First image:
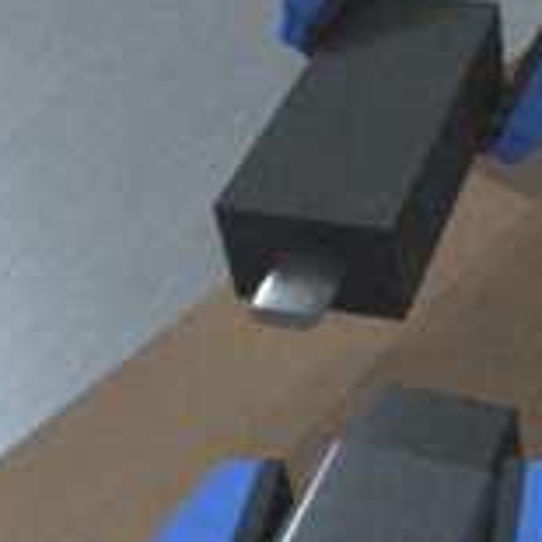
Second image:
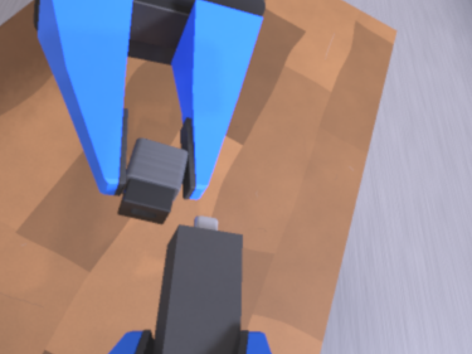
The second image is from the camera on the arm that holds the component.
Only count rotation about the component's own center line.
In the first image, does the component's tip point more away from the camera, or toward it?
Toward

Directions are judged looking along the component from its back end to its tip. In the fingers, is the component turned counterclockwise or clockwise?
Clockwise

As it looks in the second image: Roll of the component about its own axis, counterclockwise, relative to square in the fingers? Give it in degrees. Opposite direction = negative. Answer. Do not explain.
-26

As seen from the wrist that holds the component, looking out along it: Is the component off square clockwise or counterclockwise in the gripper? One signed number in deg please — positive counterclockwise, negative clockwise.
-26
